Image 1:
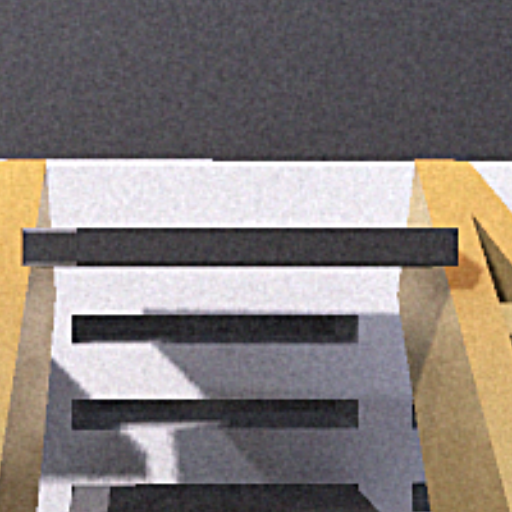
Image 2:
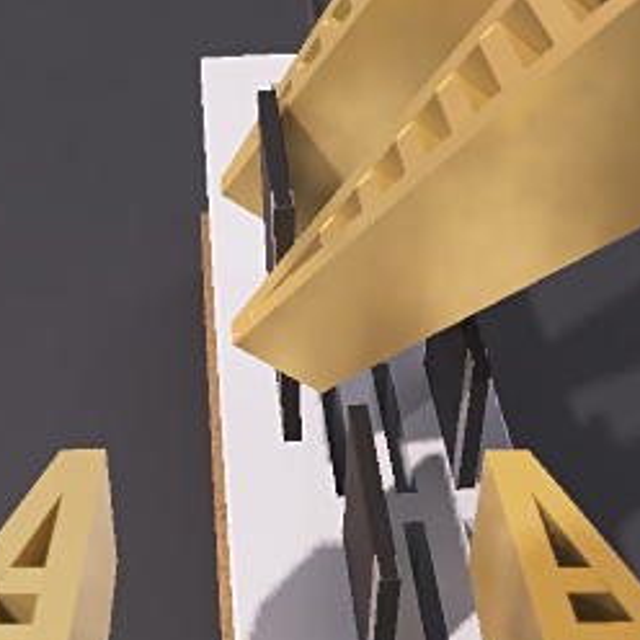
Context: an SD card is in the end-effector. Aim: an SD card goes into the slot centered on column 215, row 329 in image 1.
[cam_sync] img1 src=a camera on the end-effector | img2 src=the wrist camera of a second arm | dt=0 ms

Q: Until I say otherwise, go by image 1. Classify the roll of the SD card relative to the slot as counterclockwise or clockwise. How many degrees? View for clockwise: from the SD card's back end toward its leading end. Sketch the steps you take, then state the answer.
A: Across its leading end, its midline runs from (221, 241) to (221, 268)
Matched to the slot, that would run from (221, 241) to (221, 268)
So it's rolled about 0°
So: 0°

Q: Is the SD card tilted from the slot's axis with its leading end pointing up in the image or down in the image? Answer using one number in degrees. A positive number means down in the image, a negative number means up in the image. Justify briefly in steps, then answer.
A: Leading end at (221, 254)
30 mm back along its center line: (238, 247)
If it were straight, that would be at (256, 258)
The difference has a component of 10.4 px up in the image
At about 17.73 px/mm, that's 10.4 / 17.73 = 0.6 mm
Its back end leans asin(0.6 / 30) = 1° that way, so its leading end points down in the image
So: 1

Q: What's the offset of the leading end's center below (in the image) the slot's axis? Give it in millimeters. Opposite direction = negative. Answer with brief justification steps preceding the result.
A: Leading end at (221, 254), slot at (215, 329)
Gap along the axis ≈ 9.7 mm
Pushed straight in, it lands at (214, 253)
Its miss has a component of 75.8 px up in the image
Scale that way ≈ 11.73 px/mm
Offset = 75.8 / 11.73 = 6.5 mm
So: -6.5

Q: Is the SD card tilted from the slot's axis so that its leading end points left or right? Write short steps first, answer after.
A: Leading end at (221, 254)
30 mm back along its center line: (238, 247)
If it were straight, that would be at (256, 258)
The difference has a component of 17.5 px left
At about 17.69 px/mm, that's 17.5 / 17.69 = 1.0 mm
Its back end leans asin(1.0 / 30) = 2° that way, so its leading end points right
So: right

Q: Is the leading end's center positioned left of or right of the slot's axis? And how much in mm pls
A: 0.1 mm left
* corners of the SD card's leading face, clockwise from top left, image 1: (68, 241), (375, 241), (375, 268), (68, 268)
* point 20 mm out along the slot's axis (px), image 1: (232, 347)
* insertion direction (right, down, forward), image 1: [-0.03, 0.00, 1.00]
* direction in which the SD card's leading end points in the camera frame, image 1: [0.00, 0.02, 1.00]
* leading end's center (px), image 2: (284, 372)
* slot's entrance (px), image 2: (336, 427)
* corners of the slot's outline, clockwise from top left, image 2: (316, 366), (335, 365), (357, 496), (336, 497)
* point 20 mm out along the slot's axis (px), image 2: (338, 300)
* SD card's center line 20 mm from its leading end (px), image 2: (278, 236)
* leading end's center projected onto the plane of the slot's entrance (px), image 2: (285, 431)

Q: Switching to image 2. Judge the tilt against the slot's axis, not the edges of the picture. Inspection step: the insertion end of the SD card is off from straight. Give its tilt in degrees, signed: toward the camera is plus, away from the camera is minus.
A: -2°

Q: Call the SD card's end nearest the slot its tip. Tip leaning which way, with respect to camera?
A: Away from the camera.
